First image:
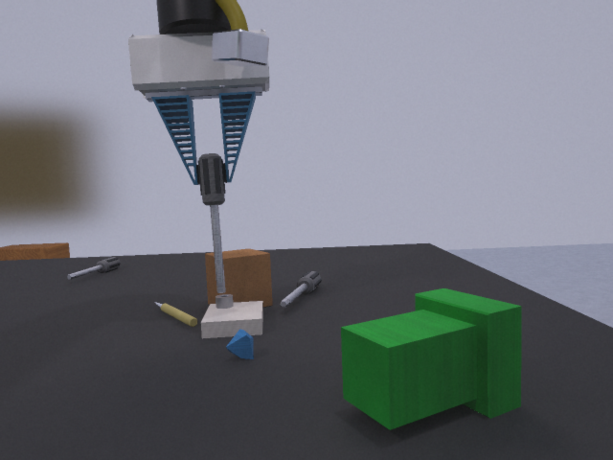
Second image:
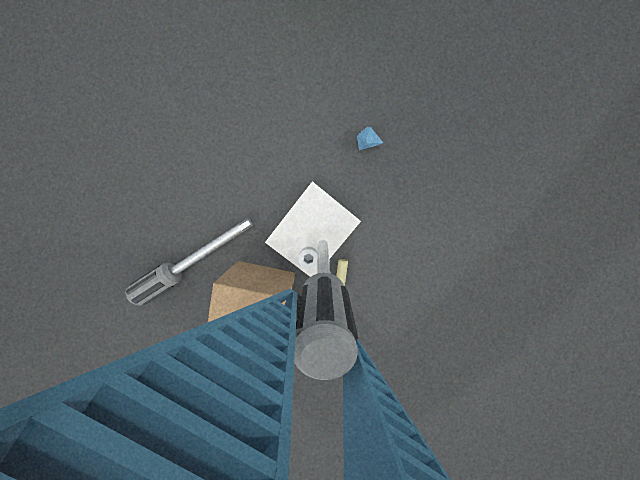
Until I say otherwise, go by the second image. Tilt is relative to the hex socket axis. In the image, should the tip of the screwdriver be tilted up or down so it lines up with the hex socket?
down
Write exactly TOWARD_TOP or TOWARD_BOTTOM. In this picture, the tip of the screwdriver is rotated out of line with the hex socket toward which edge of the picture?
TOWARD_TOP
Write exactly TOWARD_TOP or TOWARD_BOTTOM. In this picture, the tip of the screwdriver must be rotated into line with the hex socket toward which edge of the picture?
TOWARD_BOTTOM
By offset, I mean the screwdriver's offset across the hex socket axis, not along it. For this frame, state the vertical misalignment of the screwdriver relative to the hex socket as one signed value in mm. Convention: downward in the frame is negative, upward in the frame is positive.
+15 mm
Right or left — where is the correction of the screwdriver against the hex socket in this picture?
Left
